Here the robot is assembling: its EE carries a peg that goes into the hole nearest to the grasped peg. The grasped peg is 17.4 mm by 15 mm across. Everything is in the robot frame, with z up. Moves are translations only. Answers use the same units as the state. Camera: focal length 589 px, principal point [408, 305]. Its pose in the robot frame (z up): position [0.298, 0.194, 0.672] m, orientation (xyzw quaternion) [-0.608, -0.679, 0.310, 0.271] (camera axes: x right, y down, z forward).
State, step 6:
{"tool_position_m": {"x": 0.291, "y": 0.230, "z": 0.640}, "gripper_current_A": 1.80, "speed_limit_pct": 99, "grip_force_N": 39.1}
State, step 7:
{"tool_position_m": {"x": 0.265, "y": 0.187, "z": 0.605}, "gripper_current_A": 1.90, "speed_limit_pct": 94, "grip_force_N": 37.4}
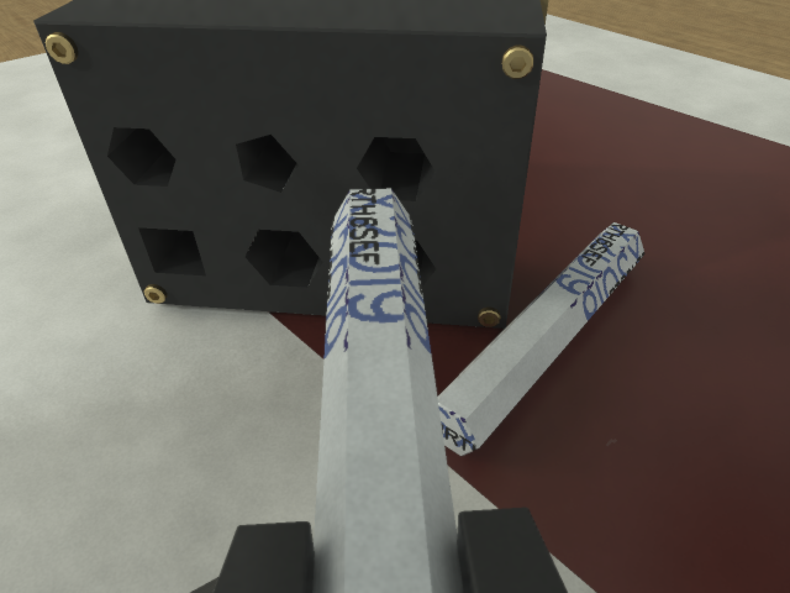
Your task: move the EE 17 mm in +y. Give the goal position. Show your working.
Now at {"x": 0.265, "y": 0.187, "z": 0.605}
Move by {"x": 0.000, "y": 0.017, "z": 0.000}
x: 0.265 + 0.000 = 0.265
y: 0.187 + 0.017 = 0.204
z: 0.605 + 0.000 = 0.605
Answer: {"x": 0.265, "y": 0.204, "z": 0.605}
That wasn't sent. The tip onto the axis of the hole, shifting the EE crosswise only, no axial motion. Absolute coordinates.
{"x": 0.265, "y": 0.189, "z": 0.603}
